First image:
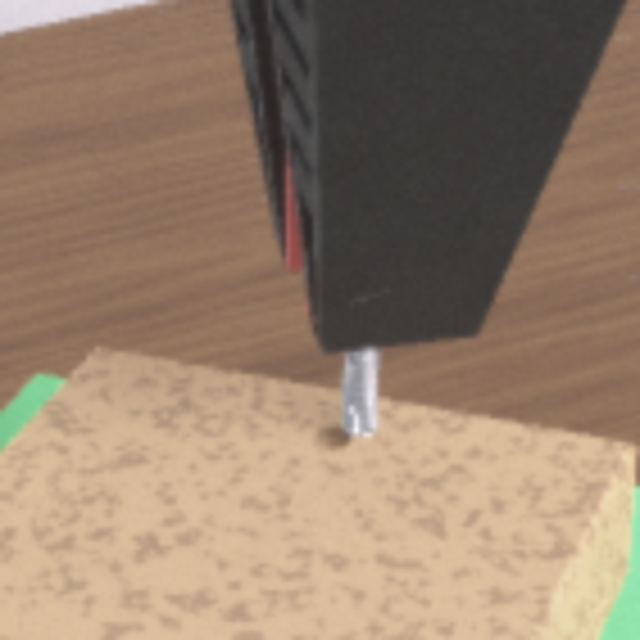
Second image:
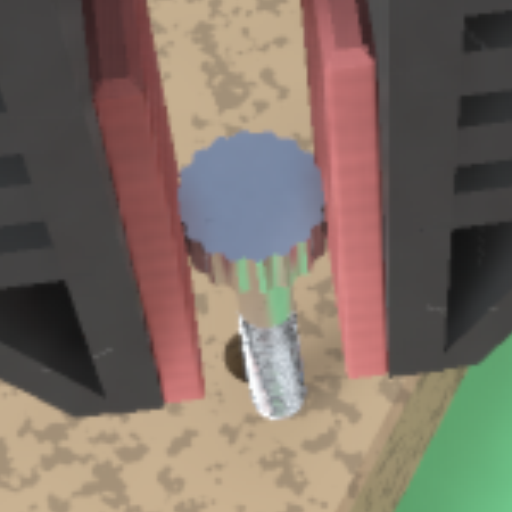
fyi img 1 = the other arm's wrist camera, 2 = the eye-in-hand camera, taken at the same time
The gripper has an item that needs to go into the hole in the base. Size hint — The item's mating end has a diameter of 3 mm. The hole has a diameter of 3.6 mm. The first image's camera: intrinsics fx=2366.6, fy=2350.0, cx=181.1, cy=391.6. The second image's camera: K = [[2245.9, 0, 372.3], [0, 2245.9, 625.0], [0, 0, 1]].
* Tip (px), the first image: (359, 427)
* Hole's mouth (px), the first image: (331, 438)
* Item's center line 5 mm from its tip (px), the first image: (360, 380)
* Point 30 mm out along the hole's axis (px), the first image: (328, 129)
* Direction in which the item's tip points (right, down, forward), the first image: [0.03, 0.83, 0.56]
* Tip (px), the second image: (278, 396)
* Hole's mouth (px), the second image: (256, 355)
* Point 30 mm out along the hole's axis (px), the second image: (241, 14)
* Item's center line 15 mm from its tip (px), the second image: (258, 253)
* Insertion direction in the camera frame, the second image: [-0.03, 0.38, 0.93]
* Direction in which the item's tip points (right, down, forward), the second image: [0.02, 0.37, 0.93]
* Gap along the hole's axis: 0.2 mm
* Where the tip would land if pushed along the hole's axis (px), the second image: (278, 398)
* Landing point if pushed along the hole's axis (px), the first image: (359, 429)
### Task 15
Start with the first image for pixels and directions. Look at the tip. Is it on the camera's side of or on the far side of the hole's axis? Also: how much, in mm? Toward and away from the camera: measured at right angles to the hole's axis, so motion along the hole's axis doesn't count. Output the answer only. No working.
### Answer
1.5 mm to the far side
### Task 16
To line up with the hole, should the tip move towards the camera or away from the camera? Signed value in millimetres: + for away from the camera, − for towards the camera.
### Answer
-1.5
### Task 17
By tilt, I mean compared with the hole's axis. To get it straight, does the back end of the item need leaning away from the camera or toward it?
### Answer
Away from the camera
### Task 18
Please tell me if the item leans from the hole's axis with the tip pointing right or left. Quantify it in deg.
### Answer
1° left
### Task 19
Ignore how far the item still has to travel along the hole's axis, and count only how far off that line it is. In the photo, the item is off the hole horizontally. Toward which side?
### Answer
The right side
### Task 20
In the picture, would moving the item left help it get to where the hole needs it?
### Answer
Yes
